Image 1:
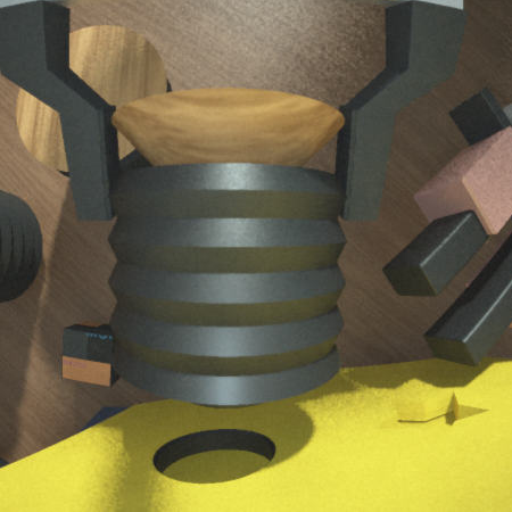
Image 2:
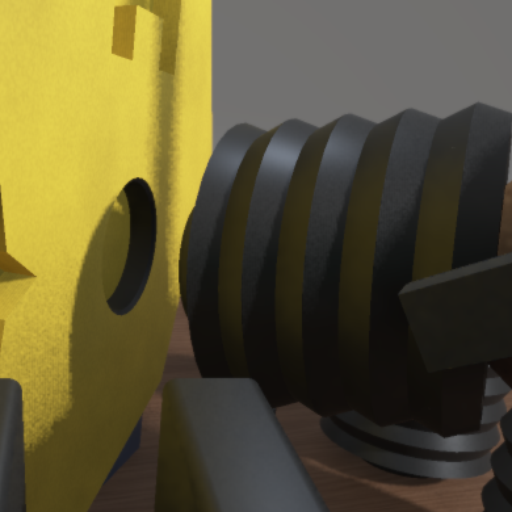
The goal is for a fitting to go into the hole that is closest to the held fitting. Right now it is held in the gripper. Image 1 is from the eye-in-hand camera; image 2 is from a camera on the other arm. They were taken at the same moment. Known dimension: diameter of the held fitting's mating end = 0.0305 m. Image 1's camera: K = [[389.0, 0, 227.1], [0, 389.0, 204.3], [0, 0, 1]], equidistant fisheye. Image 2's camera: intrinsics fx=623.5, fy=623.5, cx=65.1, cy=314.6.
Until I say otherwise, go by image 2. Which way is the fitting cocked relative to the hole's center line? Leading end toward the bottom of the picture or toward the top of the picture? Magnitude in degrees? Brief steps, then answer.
Leading end at (206, 263)
30 mm back along its center line: (354, 269)
If it were straight, that would be at (354, 283)
The difference has a component of 14.1 px toward the top of the picture
At about 5.16 px/mm, that's 14.1 / 5.16 = 2.7 mm
Its back end leans asin(2.7 / 30) = 5° that way, so its leading end points toward the bottom of the picture
Final answer: down, 5°
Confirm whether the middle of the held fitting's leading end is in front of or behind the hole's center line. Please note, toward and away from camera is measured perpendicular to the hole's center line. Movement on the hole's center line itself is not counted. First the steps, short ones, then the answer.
Image 2: leading end at (206, 263), hole at (131, 247)
Image 1: leading end at (226, 383), hole at (214, 452)
Let g be the gap along the axis, d the offset away from image 2's camera, and s the offset downward in image 2
s ≈ 1.2 mm
In image 2 it looks 16.8 mm out along the axis: 0.93 g + 0.37 d = 16.8
In image 1 it looks 5.5 mm across the axis (right is positive): -0.96 d + 0.27 s = 5.5
Solving: g = 20.2 mm, d = -5.4 mm
Final answer: in front
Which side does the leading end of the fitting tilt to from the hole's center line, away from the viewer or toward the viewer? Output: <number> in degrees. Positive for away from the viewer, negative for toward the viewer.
8
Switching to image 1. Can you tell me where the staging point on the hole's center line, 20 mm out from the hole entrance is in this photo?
(205, 386)
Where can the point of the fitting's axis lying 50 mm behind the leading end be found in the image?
(227, 190)
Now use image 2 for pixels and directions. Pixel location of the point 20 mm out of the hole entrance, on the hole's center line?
(212, 258)
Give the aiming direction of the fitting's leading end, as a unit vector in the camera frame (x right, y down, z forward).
[-0.82, -0.09, 0.57]
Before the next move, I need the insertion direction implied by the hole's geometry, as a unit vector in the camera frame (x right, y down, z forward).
[-0.88, -0.17, 0.45]
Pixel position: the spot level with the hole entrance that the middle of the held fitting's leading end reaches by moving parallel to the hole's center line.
(122, 251)
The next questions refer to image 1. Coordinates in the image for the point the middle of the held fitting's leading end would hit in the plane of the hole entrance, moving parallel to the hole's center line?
(234, 450)
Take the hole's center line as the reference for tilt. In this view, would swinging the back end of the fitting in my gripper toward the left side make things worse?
No
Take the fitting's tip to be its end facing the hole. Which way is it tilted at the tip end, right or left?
left
